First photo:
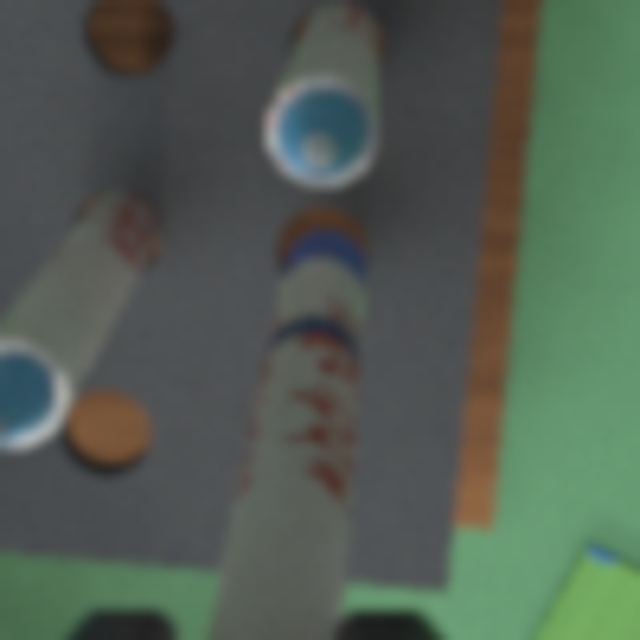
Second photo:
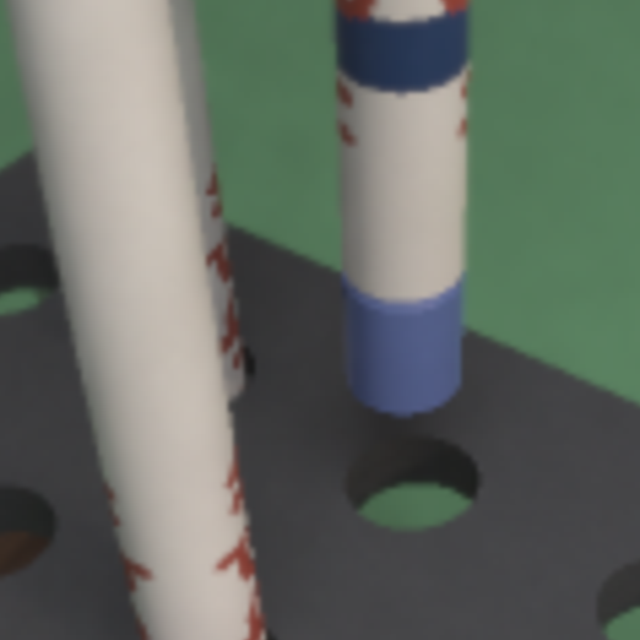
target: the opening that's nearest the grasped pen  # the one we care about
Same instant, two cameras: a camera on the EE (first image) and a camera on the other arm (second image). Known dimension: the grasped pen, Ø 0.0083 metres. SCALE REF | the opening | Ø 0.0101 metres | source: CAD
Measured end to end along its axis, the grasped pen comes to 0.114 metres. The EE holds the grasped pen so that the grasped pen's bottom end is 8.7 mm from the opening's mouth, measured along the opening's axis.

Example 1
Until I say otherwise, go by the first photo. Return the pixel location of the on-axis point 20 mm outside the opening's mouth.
(316, 297)
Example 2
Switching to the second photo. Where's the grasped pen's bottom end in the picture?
(403, 383)
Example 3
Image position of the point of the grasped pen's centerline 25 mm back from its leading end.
(402, 96)
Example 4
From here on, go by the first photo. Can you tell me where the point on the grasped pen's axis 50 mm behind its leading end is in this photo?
(300, 457)
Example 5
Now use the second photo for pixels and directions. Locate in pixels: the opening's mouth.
(412, 481)
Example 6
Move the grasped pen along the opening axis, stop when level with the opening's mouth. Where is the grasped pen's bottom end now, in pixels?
(410, 472)
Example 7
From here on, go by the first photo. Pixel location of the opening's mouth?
(322, 252)
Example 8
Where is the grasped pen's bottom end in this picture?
(326, 265)
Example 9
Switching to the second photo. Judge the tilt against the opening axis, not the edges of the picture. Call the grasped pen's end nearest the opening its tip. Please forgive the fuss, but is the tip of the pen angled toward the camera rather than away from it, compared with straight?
No
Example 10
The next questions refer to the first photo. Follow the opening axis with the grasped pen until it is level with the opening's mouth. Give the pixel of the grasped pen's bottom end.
(328, 247)
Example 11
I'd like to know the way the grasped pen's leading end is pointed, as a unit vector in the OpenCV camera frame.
[0.08, -0.22, 0.97]
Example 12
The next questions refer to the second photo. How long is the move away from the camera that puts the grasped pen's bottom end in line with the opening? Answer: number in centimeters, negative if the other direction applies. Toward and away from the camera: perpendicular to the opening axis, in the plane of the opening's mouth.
-0.09
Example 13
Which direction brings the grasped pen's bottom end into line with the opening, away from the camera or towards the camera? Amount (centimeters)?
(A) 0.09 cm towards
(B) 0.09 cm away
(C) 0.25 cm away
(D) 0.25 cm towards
A
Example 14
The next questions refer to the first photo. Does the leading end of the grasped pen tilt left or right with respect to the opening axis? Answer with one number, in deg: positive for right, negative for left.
1
